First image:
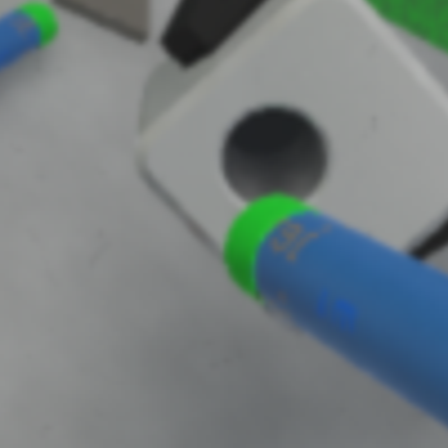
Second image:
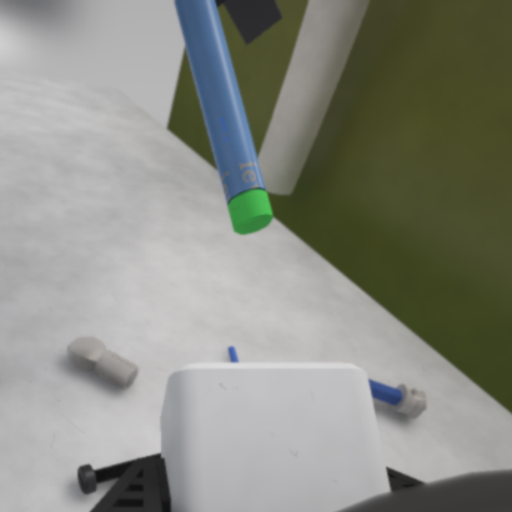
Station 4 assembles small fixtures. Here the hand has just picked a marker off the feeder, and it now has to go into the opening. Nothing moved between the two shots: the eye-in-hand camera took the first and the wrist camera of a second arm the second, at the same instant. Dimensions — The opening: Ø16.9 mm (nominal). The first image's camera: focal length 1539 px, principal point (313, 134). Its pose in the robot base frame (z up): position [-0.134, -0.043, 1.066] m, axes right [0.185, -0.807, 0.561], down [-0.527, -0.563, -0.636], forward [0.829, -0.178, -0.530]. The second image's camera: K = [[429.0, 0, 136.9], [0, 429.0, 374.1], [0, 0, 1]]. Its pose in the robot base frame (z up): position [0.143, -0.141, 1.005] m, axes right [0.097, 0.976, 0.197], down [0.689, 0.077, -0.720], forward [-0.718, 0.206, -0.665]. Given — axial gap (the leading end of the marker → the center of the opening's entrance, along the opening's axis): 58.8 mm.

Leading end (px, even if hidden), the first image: (269, 245)
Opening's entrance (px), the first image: (274, 160)
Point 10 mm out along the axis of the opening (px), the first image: (278, 174)
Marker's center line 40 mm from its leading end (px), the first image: (432, 339)
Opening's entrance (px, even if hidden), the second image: (260, 398)
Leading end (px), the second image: (253, 227)
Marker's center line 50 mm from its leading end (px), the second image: (216, 86)
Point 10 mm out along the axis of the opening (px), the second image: (257, 364)
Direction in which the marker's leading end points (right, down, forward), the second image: [0.23, 0.97, -0.08]
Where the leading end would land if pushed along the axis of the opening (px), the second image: (274, 399)
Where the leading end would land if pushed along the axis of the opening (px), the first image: (250, 147)
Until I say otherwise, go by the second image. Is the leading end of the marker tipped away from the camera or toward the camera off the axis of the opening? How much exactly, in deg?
Away, 19.2°
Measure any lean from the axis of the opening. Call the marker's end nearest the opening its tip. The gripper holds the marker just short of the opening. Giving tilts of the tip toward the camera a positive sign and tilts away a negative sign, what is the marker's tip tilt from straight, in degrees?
-19.2°
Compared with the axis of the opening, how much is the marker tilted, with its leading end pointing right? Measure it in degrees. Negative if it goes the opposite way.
+7.9
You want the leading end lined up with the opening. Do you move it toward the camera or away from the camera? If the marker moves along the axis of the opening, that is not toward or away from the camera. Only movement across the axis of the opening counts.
Toward
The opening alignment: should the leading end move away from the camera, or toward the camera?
Toward
